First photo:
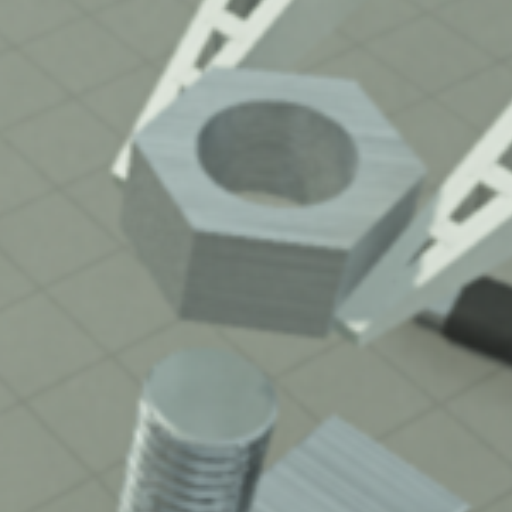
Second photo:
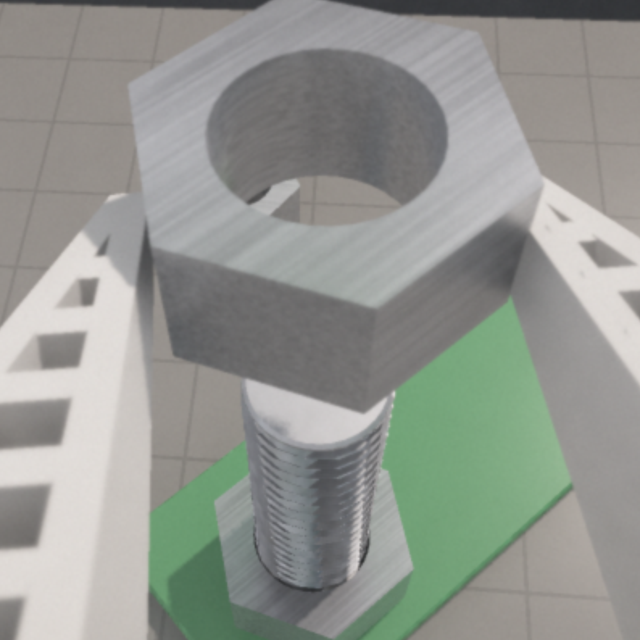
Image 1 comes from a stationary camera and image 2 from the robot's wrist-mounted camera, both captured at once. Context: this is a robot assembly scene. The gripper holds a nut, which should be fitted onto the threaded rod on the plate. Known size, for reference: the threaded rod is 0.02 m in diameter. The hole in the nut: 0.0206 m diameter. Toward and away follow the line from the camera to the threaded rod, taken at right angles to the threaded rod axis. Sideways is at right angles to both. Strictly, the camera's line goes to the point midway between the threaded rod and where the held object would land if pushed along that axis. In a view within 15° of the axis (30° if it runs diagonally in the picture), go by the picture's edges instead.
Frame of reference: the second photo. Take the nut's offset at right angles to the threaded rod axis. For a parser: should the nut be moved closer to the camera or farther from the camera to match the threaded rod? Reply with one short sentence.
It should be moved farther from the camera.

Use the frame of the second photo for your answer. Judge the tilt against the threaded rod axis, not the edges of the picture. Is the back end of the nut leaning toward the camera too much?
No

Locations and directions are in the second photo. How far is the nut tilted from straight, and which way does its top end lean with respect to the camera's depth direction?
2 degrees, top end away from the camera

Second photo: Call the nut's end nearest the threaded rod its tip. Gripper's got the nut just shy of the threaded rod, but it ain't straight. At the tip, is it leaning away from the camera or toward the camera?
Toward
